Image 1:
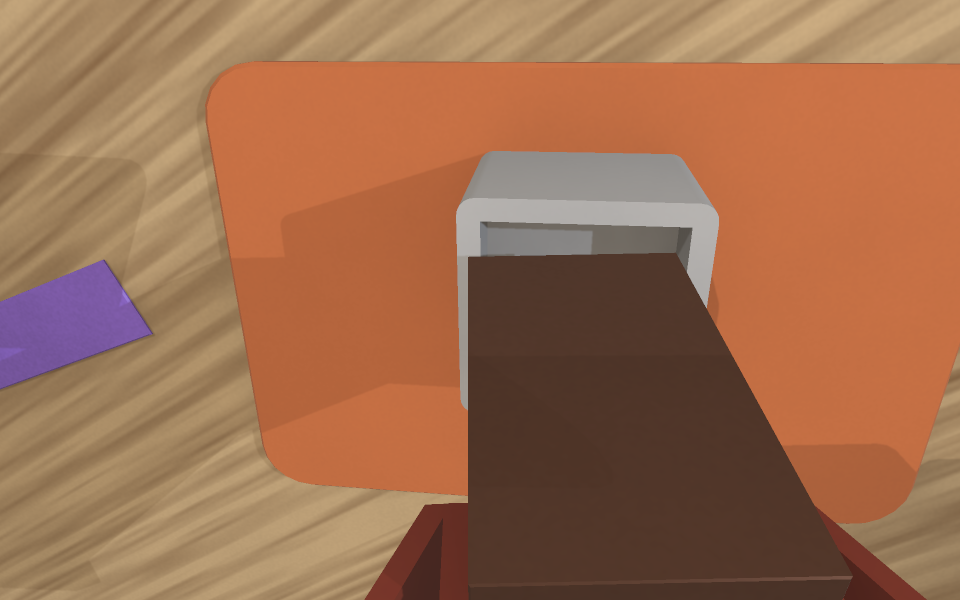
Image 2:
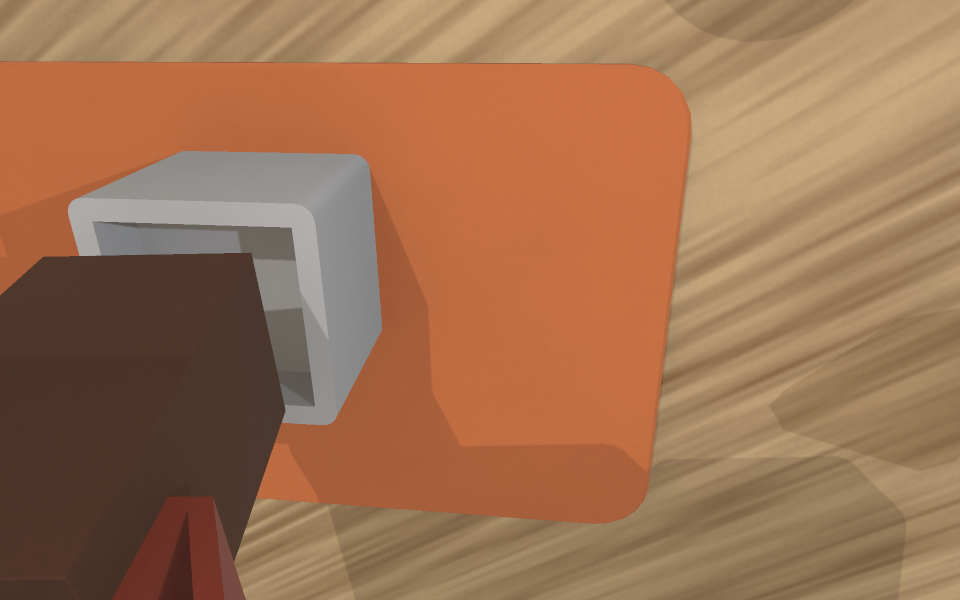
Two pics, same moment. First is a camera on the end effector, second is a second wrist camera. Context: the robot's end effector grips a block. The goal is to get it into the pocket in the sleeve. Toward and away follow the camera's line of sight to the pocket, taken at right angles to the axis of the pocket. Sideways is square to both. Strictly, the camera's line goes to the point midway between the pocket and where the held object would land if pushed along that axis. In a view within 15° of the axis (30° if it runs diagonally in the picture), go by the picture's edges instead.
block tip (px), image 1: [566, 338]
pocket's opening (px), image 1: [579, 318]
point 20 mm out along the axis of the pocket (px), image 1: [582, 402]
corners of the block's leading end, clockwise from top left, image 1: [468, 256], [675, 252], [650, 409], [472, 413]
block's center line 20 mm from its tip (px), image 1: [590, 454]
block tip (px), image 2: [173, 338]
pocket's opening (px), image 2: [208, 318]
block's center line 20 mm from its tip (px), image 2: [100, 454]
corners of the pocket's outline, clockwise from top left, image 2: [92, 221], [291, 227], [315, 406], [137, 396]
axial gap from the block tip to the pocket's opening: 6 mm
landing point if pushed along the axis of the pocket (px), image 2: [196, 317]
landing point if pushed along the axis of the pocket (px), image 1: [566, 317]
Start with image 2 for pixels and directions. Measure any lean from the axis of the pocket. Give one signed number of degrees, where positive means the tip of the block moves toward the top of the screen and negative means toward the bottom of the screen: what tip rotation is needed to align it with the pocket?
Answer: -10
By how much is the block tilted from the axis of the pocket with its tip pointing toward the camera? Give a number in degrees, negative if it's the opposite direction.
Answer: -1
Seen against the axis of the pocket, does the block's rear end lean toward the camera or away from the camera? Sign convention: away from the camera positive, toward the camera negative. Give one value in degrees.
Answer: -1
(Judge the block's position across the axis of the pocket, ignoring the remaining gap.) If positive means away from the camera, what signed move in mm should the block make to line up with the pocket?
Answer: -1 mm
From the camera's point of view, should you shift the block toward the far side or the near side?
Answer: The near side
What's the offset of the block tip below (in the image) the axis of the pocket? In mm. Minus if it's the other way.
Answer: -1
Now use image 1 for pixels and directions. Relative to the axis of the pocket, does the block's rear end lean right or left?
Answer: right
